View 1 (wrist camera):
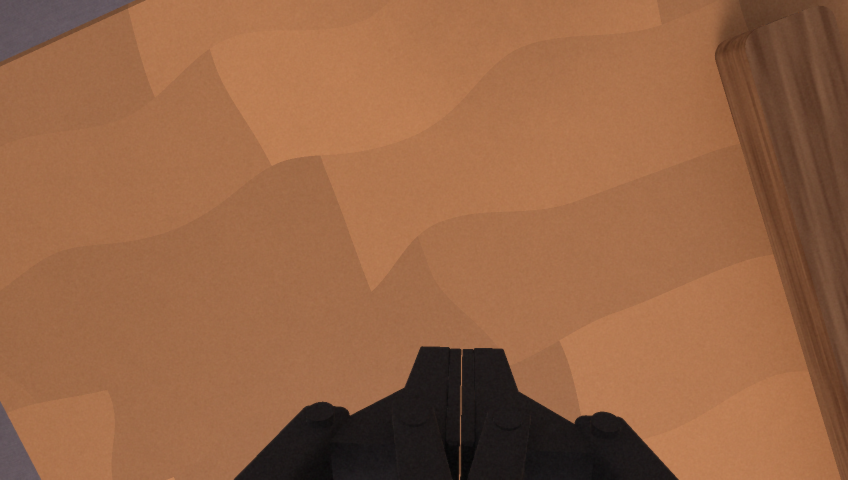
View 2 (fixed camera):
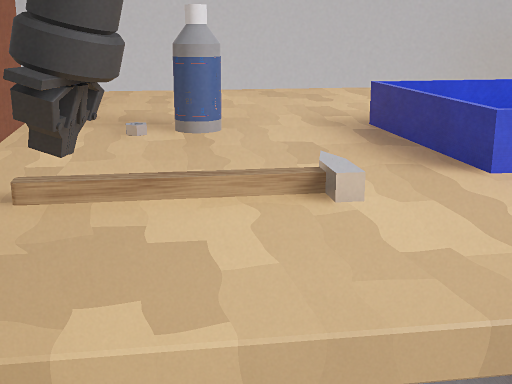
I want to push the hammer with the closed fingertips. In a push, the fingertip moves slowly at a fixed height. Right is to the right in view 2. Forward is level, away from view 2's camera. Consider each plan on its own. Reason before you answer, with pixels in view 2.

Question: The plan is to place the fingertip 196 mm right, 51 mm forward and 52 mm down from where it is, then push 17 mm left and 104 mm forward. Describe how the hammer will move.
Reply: Center of mass: [313, 177]
Path: [351, 208] to [315, 175]
Looking along the push, its line passes 9 mm right of the center of mass.
Pushing on the right turns it counterclockwise.
Answer: It slides, and turns counterclockwise by about 35° (seen from above).

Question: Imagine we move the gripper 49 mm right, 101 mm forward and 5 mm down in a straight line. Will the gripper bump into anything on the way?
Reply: Path of the gripper's tip: [50, 150] to [155, 132]
Height above the table: 59 mm to 53 mm
Nothing is in the way.
Answer: No.
